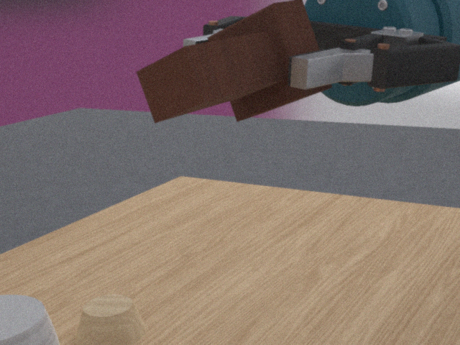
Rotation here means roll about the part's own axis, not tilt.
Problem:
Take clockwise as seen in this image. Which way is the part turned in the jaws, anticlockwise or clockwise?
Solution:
anticlockwise
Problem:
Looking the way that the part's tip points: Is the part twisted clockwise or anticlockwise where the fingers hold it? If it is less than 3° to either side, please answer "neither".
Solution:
clockwise
